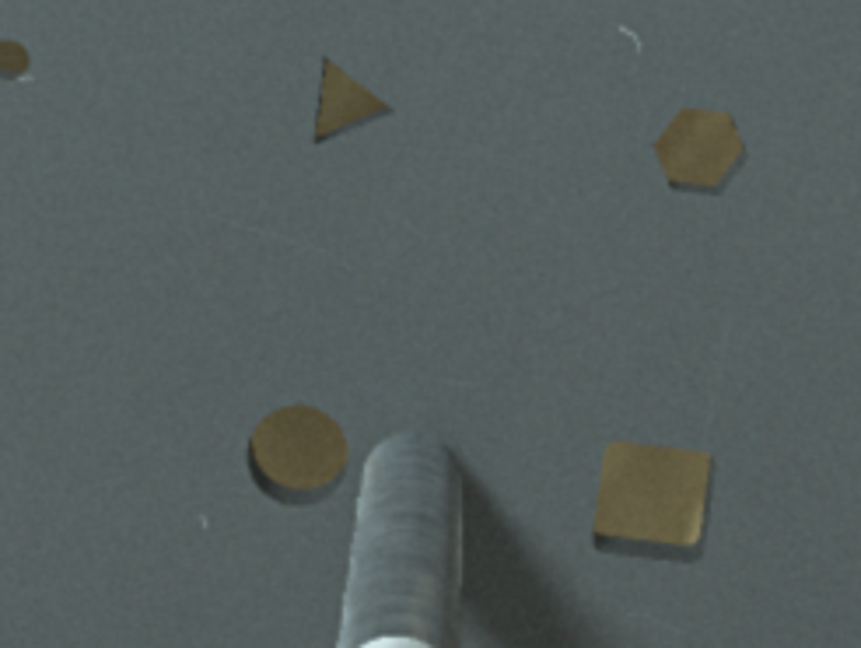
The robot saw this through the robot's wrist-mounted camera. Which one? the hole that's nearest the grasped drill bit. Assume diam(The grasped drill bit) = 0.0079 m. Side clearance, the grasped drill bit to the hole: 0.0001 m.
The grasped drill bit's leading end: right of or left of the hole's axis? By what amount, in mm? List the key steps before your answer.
Leading end at (412, 478), hole at (298, 456)
Gap along the axis ≈ 0.2 mm
Pushed straight in, it lands at (412, 477)
Its miss has a component of 116.6 px right
Scale that way ≈ 12.56 px/mm
Offset = 116.6 / 12.56 = 9.3 mm
Answer: Right, 9.3 mm
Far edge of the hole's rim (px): (289, 506)
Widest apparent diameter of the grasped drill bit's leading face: 80 px
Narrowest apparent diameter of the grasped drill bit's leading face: 78 px
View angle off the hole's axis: 18°
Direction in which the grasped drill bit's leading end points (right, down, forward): [-0.01, -0.01, 1.00]
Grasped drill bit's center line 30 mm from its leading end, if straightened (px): (398, 621)
